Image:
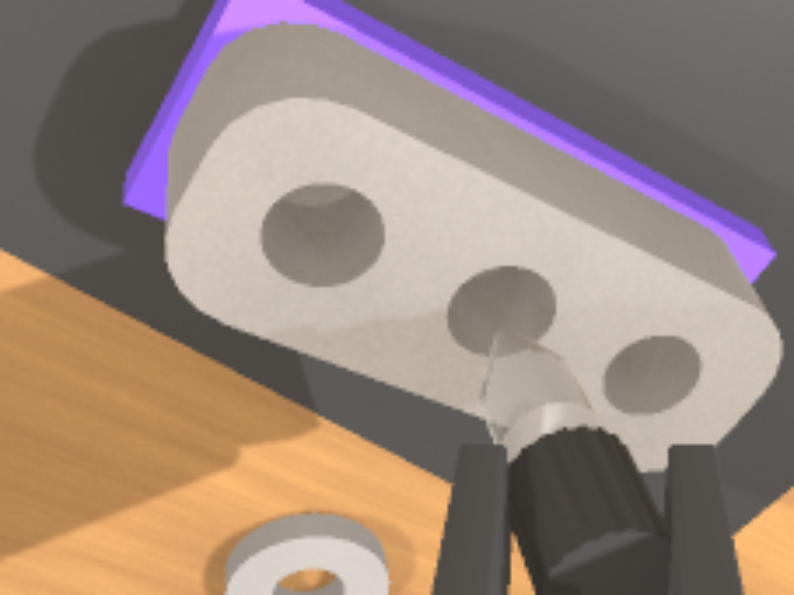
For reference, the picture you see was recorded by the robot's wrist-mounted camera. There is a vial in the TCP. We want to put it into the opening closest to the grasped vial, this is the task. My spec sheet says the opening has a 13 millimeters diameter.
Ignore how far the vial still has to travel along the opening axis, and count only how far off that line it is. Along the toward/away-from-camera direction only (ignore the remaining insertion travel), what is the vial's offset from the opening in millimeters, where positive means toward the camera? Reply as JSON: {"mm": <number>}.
{"mm": -3}
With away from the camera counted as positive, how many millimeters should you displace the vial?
-3 mm
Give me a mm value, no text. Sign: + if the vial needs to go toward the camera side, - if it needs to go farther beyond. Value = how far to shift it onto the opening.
3
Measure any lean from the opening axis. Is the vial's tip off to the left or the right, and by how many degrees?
The left, 4°
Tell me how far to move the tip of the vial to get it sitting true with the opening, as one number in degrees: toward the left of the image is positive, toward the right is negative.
-4°
